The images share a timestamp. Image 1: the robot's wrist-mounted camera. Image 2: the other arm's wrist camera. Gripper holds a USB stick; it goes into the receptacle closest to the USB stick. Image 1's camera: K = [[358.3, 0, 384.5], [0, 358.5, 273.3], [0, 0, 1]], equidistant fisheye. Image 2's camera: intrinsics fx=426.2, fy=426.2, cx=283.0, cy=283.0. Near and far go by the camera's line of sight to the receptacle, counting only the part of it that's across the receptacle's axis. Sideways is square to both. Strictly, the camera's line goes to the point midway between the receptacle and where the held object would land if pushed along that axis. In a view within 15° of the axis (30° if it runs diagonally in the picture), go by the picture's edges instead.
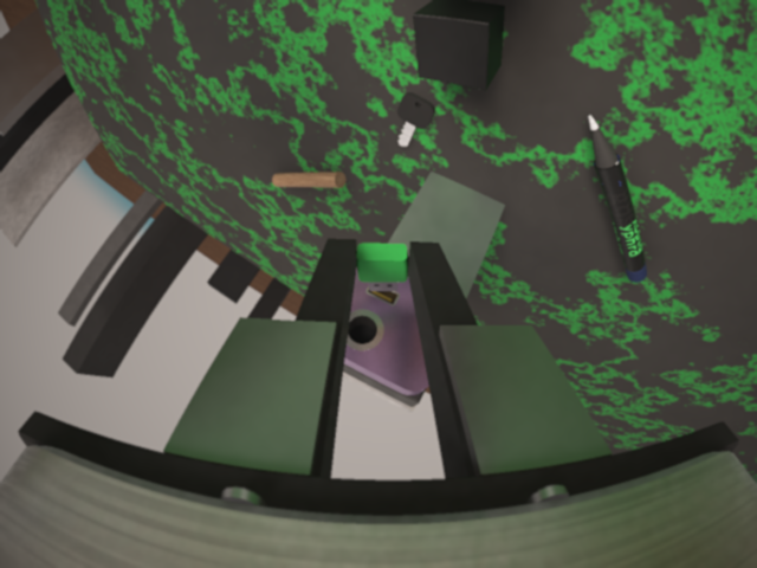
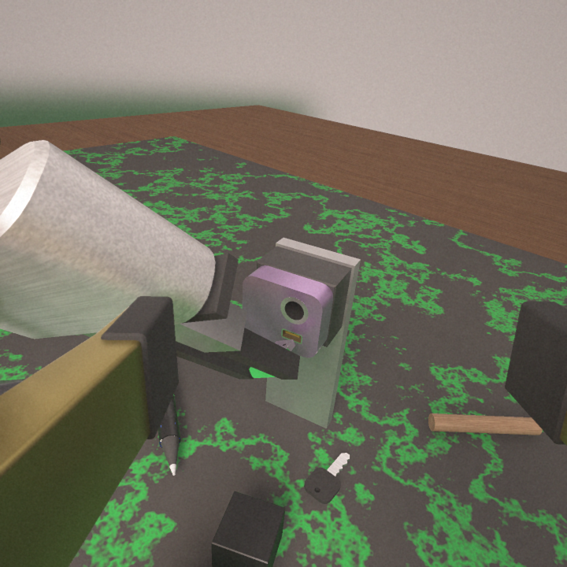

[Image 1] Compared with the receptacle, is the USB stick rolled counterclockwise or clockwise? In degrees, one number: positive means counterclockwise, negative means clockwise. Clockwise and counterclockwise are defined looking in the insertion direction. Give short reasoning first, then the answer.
Across its tip, its midline runs from [369, 286] to [398, 286]
Matched to the receptacle, that would run from [371, 280] to [396, 292]
So it's rolled about 26° counterclockwise
Answer: 26
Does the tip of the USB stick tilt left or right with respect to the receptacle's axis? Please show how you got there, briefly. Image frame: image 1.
Tip at [383, 286]
20 mm back along its center line: [382, 264]
If it were straight, that would be at [386, 265]
The difference has a component of 3.6 px left
At about 2.7 px/mm, that's 3.6 / 2.7 = 1.3 mm
Its tail end leans asin(1.3 / 20) = 4° that way, so its tip points right
Answer: Right
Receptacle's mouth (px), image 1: [382, 293]
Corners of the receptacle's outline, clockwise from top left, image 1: [372, 282], [398, 294], [393, 304], [367, 291]
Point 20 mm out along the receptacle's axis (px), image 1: [385, 274]
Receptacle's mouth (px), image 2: [291, 336]
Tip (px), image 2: [285, 343]
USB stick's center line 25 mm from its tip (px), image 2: [267, 367]
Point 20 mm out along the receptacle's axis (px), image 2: [276, 354]
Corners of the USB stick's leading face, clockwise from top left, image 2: [276, 340], [293, 339], [295, 345], [278, 347]
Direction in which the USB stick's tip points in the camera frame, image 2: [0.41, -0.42, 0.81]
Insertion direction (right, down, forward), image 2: [0.47, -0.42, 0.78]
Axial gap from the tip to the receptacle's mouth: 7.9 mm
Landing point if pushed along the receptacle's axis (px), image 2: [291, 336]
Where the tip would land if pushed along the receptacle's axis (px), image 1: [383, 293]
